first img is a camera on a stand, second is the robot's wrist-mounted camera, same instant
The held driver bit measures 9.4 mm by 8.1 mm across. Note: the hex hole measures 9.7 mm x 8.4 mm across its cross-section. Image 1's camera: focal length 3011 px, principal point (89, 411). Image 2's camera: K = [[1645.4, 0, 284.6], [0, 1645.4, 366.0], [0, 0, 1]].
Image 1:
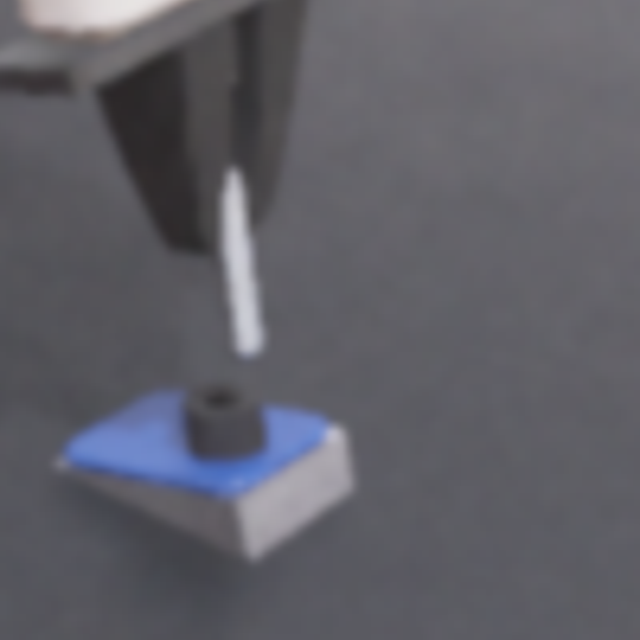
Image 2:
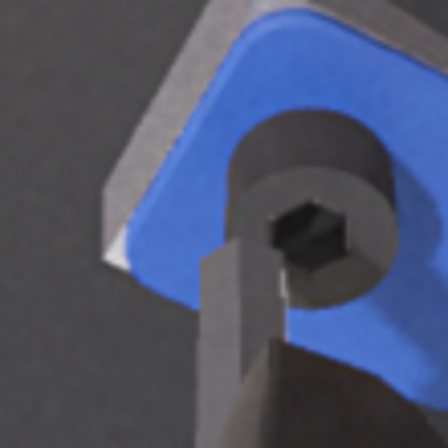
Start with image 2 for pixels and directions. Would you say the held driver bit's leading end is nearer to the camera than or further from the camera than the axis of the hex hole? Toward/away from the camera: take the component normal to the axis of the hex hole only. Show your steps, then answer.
Image 2: leading end at (243, 271), hex hole at (311, 241)
Image 1: leading end at (242, 347), hex hole at (222, 398)
Let g be the gap along the axis, d the offset away from image 2's camera, and s the offset to the right in image 2
s ≈ -7.1 mm
In image 2 it looks 2.8 mm out along the axis: 0.58 g + 0.81 d + 0.03 s = 2.8
In image 1 it looks 10.8 mm out along the axis: 0.93 g + 0.37 d + 0.06 s = 10.8
Solving: g = 14.8 mm, d = -6.9 mm
So: nearer

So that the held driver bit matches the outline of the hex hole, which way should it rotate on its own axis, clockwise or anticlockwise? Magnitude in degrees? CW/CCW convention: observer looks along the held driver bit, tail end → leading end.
clockwise, 3°

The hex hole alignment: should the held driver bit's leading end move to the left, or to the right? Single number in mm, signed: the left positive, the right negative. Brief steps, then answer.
Leading end at (243, 271), hex hole at (311, 241)
Gap along the axis ≈ 14.9 mm
Pushed straight in, it lands at (246, 188)
Its miss has a component of 65.4 px to the left
Scale that way ≈ 9.21 px/mm
Offset = 65.4 / 9.21 = 7.1 mm
So: -7.1
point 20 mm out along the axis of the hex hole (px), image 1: (213, 317)
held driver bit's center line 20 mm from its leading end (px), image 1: (231, 264)
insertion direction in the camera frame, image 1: [0.12, 0.92, 0.38]
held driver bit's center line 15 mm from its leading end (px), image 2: (244, 364)
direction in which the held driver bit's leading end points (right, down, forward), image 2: [-0.03, -0.63, 0.78]
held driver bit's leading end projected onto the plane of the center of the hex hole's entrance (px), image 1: (249, 409)
